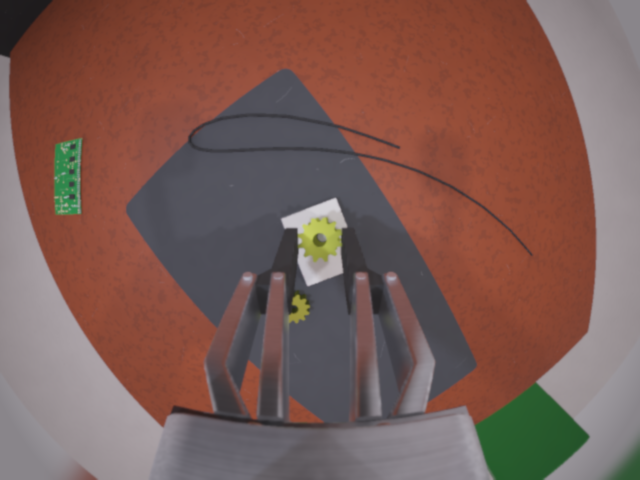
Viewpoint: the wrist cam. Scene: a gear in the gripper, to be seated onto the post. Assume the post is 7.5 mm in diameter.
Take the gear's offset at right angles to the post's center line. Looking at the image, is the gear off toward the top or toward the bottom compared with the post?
It's off toward the bottom of the image.
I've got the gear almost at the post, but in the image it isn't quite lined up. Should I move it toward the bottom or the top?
top
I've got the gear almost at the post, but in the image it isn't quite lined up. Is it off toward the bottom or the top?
bottom
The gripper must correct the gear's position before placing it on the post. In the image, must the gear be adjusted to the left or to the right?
To the right
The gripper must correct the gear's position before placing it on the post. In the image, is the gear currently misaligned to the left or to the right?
To the left
